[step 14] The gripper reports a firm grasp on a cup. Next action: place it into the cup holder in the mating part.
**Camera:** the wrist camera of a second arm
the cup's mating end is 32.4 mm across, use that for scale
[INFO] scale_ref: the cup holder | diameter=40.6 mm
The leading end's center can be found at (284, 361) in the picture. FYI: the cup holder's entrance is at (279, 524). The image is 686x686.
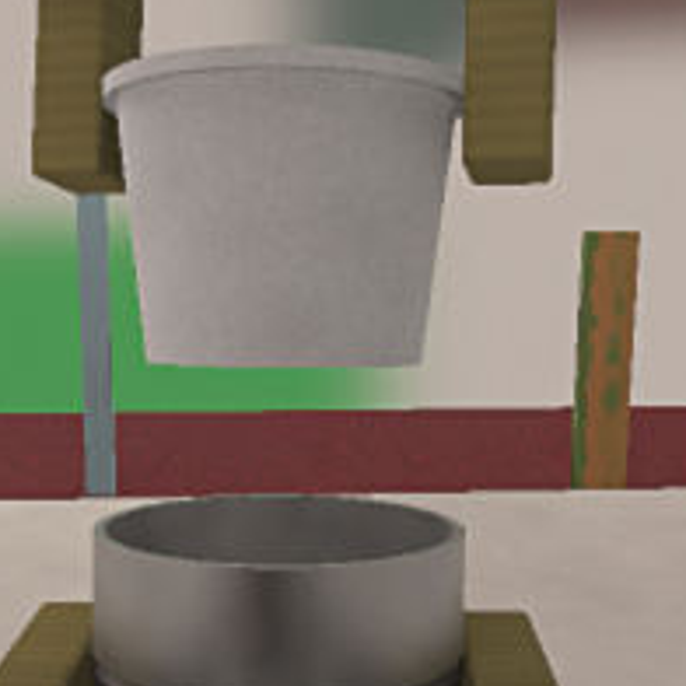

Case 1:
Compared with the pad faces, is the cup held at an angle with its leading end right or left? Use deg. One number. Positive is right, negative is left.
0
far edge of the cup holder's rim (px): (280, 495)
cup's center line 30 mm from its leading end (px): (287, 105)
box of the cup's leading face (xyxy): [147, 356, 421, 368]
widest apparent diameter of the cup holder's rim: 349 px
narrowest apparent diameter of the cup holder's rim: 69 px
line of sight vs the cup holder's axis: 79°
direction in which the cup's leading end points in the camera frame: [-0.01, 1.00, 0.07]
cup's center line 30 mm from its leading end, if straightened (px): (287, 105)
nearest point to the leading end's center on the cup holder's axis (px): (281, 362)
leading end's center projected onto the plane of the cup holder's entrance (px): (283, 519)
